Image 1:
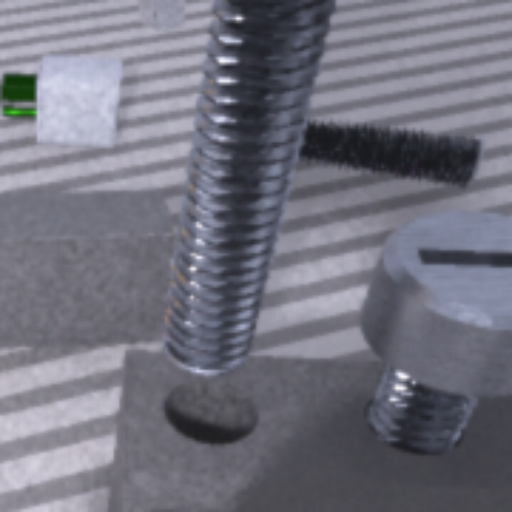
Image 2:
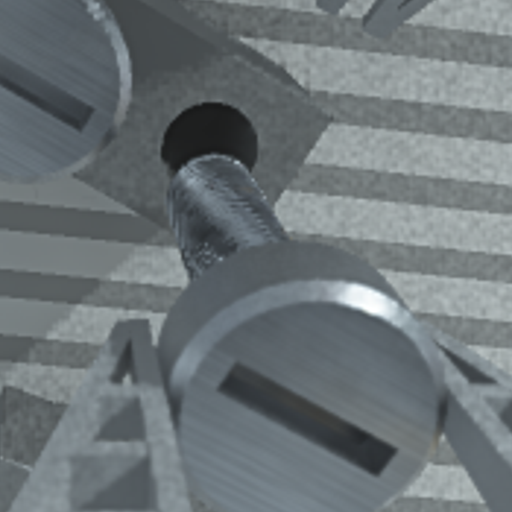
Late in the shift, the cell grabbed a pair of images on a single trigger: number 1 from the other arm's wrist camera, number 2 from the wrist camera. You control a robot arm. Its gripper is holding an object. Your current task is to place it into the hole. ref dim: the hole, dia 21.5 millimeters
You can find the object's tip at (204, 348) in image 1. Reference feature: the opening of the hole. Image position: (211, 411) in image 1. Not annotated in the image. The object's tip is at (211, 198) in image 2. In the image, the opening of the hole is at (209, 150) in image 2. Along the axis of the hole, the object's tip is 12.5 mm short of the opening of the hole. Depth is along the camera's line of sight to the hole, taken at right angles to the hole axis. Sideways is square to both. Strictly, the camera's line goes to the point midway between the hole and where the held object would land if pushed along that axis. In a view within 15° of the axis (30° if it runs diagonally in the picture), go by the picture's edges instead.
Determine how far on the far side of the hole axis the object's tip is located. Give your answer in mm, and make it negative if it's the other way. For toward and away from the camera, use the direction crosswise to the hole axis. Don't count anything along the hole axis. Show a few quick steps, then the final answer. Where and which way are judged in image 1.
Image 1: tip at (204, 348), hole at (211, 411)
Image 2: tip at (211, 198), hole at (209, 150)
Let g be the gap along the axis, d the offset away from image 1's camera, and s the offset to the right in image 1
s ≈ -4.2 mm
In image 1 it looks 13.2 mm out along the axis: 0.74 g + 0.67 d + 0.01 s = 13.2
In image 2 it looks -4.1 mm across the axis (right is positive): -0.94 d - 0.35 s = -4.1
Solving: g = 12.5 mm, d = 5.9 mm
=> 5.9
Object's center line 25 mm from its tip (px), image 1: (224, 251)
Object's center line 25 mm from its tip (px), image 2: (228, 236)
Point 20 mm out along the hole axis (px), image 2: (221, 174)
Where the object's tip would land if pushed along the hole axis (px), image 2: (204, 181)
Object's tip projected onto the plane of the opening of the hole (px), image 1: (196, 390)
